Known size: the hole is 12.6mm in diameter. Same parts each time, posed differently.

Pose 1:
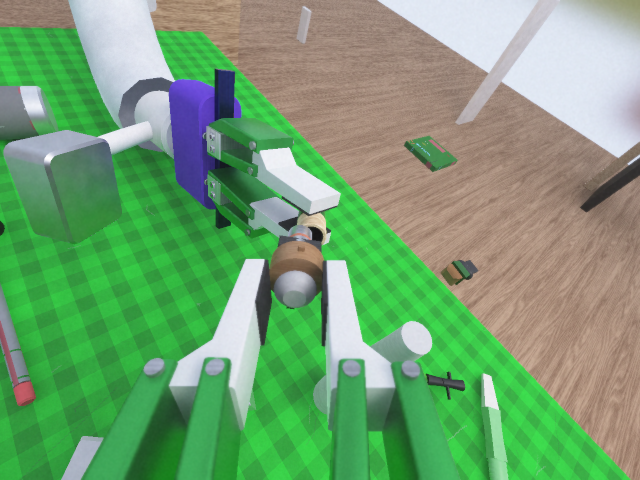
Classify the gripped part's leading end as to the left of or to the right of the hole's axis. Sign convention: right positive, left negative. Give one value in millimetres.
-5.7
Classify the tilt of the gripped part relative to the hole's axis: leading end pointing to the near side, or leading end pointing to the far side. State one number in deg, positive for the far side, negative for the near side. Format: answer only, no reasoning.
0
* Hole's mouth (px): (311, 236)
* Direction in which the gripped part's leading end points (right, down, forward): [-0.01, -0.55, 0.83]
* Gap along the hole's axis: 1.6 mm

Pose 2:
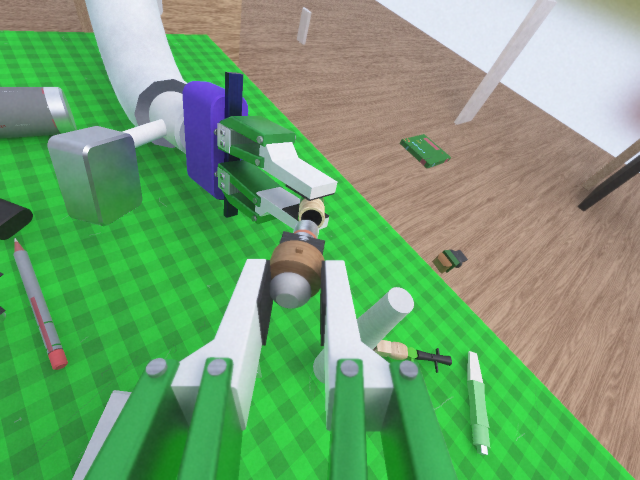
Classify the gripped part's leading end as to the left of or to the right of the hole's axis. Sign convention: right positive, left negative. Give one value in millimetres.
-2.2
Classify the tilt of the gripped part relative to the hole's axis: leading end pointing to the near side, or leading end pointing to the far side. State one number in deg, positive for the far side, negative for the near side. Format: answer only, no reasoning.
-6
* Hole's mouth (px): (311, 218)
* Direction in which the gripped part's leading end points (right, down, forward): [0.13, -0.63, 0.76]
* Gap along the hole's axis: 27.1 mm

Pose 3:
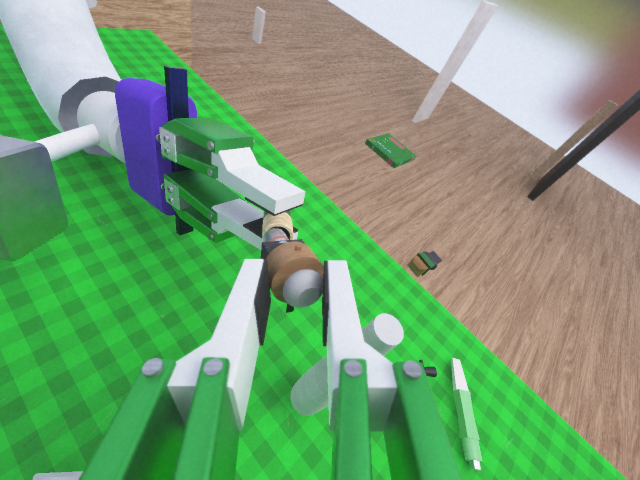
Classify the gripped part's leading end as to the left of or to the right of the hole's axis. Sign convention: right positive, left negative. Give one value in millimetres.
-2.3
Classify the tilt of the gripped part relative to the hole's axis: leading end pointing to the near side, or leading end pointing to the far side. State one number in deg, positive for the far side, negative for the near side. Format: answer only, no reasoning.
+2
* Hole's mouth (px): (277, 236)
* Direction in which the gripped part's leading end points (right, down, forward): [-0.42, -0.50, 0.76]
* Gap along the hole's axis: 1.9 mm

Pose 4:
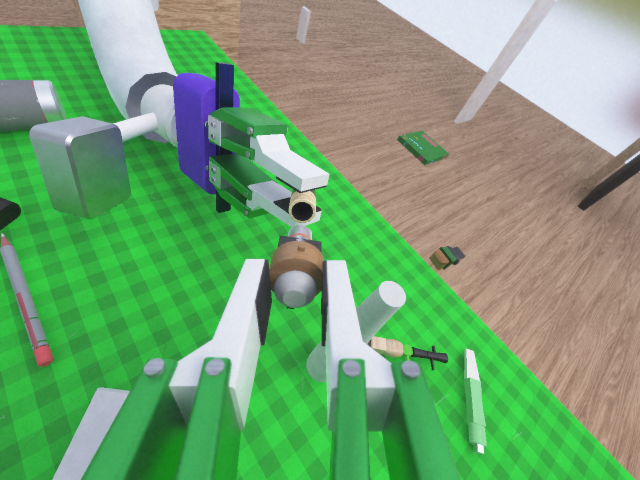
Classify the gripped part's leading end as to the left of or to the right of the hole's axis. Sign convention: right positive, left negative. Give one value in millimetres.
0.0
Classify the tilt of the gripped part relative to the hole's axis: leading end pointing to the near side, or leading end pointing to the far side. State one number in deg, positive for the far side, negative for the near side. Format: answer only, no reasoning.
0
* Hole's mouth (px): (302, 211)
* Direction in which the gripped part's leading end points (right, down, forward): [-0.01, -0.55, 0.83]
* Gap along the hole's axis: 24.8 mm

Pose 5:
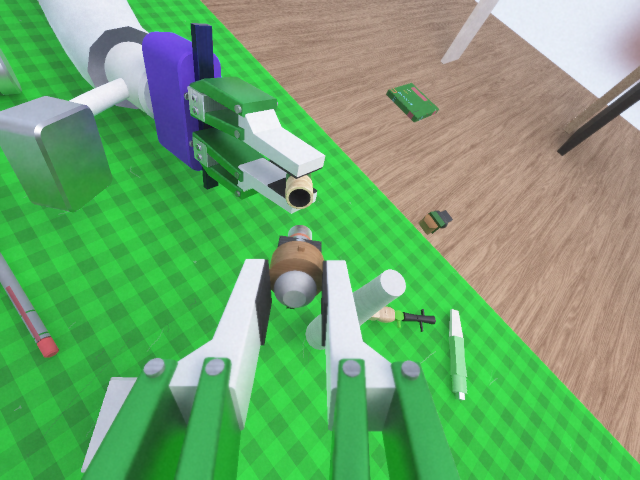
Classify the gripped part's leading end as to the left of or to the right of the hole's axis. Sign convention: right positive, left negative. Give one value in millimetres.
-0.4
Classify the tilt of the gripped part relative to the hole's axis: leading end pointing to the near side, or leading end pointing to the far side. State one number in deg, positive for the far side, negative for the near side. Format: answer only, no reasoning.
+9
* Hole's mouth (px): (299, 198)
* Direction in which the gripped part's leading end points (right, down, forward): [-0.01, -0.55, 0.83]
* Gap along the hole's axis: 26.5 mm

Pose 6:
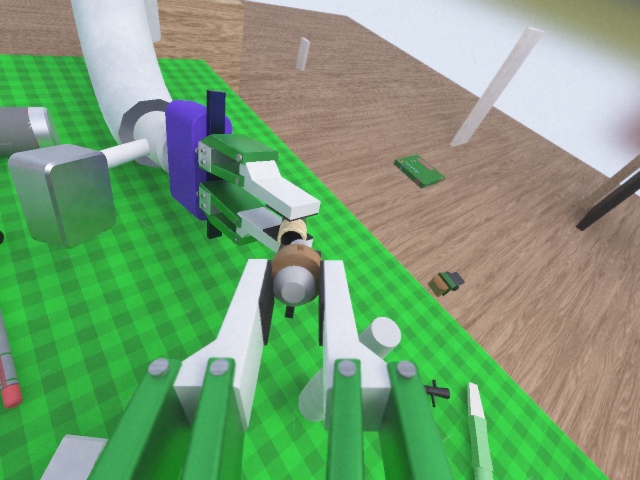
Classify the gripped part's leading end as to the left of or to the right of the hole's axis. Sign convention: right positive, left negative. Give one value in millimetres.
+5.1
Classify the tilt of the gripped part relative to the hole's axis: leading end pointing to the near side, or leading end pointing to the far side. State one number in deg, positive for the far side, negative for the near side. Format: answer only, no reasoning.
+11
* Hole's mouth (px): (291, 240)
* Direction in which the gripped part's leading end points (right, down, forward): [-0.01, -0.32, 0.95]
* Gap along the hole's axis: 9.9 mm

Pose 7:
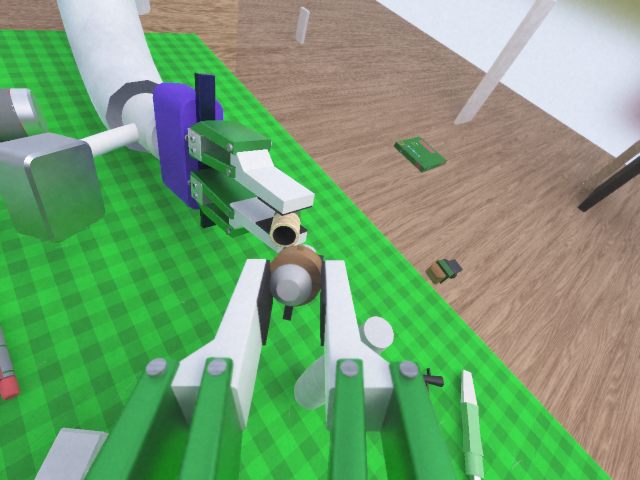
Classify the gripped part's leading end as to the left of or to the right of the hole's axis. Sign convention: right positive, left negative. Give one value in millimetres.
+12.3
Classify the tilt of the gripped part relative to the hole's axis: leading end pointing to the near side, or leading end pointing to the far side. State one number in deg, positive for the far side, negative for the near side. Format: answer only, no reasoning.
+19
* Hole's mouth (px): (284, 235)
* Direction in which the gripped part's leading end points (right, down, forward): [0.09, -0.24, 0.97]
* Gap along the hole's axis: 8.5 mm

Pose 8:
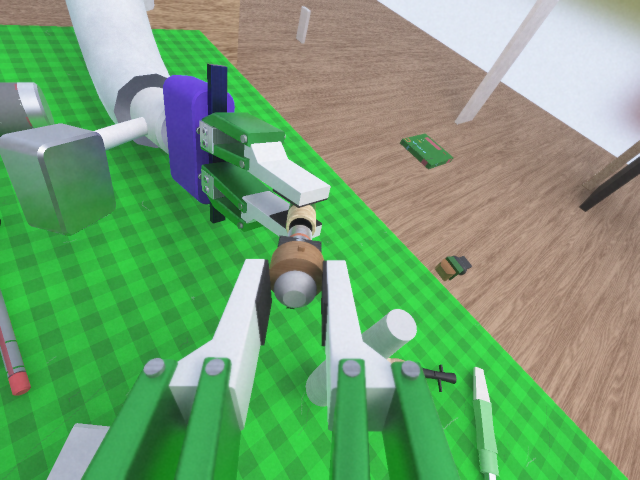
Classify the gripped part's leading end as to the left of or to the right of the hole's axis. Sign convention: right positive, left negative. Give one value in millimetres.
0.0
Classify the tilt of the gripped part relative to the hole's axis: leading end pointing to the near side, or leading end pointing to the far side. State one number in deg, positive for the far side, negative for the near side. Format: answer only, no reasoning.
0
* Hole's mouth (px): (300, 228)
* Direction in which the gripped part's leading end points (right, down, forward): [-0.01, -0.55, 0.83]
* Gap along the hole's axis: 6.4 mm
